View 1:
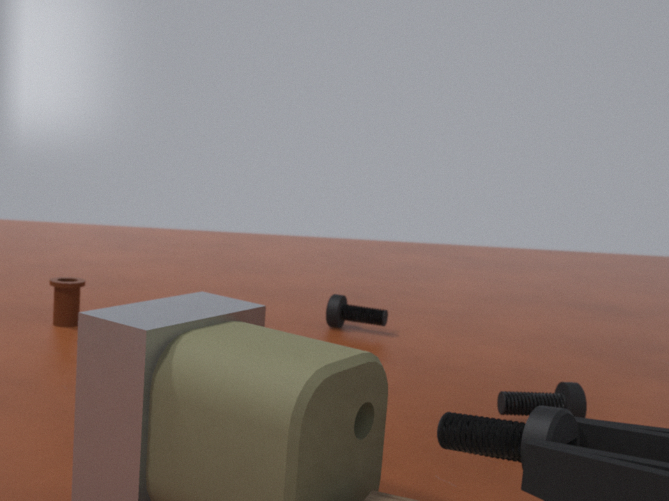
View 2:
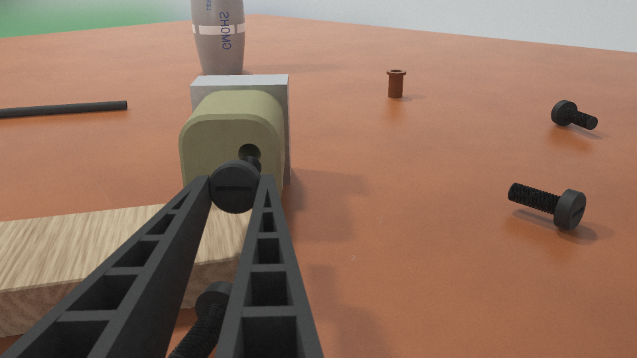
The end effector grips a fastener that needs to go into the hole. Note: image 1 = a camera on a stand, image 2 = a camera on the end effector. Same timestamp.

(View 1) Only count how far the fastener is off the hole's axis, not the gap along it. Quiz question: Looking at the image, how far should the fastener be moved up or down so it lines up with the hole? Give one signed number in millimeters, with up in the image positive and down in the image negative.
-2.8 mm

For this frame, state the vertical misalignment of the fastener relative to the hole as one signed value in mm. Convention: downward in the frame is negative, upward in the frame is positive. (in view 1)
+2.8 mm

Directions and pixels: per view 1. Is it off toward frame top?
Yes

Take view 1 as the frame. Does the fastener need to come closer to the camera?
Yes.

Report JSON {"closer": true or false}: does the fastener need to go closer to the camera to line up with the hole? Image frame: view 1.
{"closer": true}

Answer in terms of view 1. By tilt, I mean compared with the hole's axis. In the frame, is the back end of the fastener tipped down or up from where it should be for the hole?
up

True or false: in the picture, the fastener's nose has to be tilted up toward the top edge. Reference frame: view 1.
True

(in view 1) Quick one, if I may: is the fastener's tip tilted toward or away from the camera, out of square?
Away

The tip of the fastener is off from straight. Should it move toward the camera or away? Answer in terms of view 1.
toward
